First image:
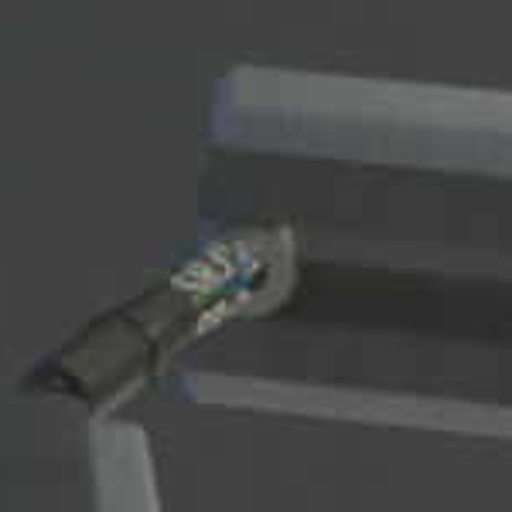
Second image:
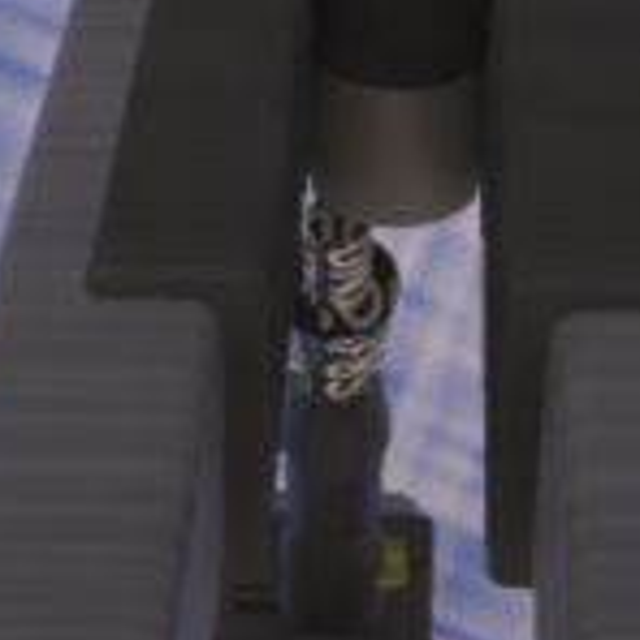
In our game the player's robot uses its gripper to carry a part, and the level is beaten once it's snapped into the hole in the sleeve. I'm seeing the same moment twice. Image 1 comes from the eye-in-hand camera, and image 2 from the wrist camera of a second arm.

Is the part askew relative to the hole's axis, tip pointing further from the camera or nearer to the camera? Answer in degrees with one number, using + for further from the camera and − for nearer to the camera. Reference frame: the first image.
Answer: 5
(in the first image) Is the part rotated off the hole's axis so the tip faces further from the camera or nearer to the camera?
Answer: further
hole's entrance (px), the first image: (247, 272)
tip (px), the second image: (338, 216)
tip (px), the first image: (244, 255)
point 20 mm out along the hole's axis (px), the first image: (251, 351)
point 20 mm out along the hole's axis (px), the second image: (383, 432)
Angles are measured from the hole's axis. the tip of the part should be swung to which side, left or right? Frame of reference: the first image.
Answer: left
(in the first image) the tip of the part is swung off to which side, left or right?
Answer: right
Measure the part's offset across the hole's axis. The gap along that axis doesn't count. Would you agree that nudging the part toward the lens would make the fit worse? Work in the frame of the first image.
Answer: Yes
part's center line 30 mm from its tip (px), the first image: (117, 353)
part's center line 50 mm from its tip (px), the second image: (333, 537)
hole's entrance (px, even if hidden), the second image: (394, 180)
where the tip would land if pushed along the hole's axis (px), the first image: (243, 243)
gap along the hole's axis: 3.4 mm
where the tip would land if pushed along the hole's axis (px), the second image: (340, 171)
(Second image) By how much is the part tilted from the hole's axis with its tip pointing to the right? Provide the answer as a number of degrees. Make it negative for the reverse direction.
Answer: 0
